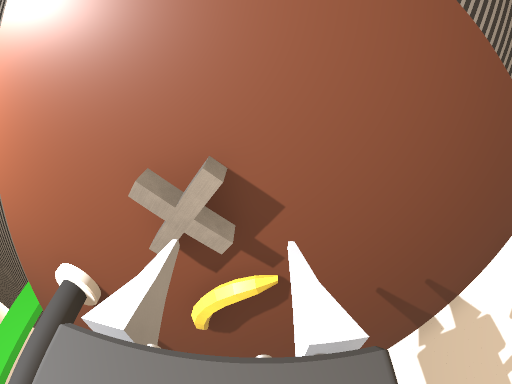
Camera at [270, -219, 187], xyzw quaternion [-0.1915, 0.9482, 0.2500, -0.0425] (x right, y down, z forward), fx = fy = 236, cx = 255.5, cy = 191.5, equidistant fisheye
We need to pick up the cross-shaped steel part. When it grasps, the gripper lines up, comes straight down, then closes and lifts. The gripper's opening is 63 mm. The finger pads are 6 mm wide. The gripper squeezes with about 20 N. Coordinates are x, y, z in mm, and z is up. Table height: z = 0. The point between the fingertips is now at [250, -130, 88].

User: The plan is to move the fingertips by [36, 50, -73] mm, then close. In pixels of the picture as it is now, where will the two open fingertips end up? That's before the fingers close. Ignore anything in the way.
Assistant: [155, 214] and [219, 216]

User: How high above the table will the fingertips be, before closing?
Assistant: 15 mm

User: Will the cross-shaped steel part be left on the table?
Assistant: No.

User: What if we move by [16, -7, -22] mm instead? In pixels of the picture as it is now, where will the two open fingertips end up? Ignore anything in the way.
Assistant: [167, 204] and [266, 205]

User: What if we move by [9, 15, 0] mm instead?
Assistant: [162, 254] and [263, 258]

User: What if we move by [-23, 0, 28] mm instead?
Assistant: [208, 293] and [332, 291]

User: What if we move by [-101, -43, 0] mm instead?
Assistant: [365, 241] and [440, 234]

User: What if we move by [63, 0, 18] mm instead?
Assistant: [71, 221] and [167, 228]

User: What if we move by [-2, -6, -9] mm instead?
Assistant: [187, 227] and [293, 228]

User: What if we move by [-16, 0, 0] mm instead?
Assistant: [204, 251] and [311, 251]

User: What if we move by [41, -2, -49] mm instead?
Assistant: [148, 178] and [229, 177]
